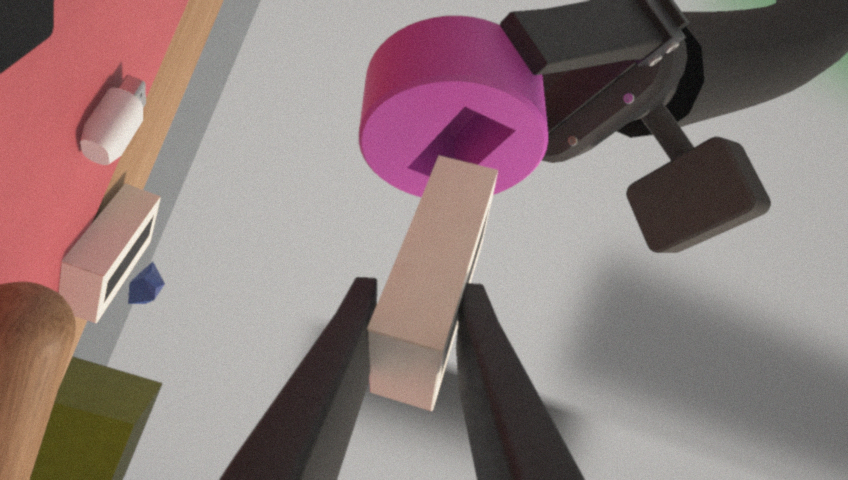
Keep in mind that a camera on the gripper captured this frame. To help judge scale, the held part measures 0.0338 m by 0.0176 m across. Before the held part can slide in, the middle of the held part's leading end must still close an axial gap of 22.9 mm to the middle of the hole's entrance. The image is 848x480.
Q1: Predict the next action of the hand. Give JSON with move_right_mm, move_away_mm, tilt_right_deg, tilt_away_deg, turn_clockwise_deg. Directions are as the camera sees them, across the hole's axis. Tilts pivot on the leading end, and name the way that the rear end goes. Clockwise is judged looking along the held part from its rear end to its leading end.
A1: {"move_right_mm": -1.2, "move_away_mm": 2.6, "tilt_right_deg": 14, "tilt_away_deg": 9, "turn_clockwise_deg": 29}
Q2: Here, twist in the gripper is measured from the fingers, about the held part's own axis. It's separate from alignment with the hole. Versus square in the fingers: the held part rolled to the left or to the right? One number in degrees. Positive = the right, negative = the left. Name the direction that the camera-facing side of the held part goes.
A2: 1
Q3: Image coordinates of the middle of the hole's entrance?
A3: x=458, y=150
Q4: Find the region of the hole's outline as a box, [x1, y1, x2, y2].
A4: [406, 106, 516, 186]
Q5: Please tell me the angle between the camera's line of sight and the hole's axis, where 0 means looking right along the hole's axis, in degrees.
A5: 50
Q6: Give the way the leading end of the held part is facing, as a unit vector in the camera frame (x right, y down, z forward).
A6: [0.28, -0.74, 0.61]
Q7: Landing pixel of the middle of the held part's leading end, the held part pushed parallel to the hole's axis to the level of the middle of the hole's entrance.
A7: x=462, y=145
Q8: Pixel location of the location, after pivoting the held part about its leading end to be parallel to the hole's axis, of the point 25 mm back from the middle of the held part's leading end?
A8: x=462, y=273
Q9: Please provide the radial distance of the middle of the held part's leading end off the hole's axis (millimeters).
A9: 3
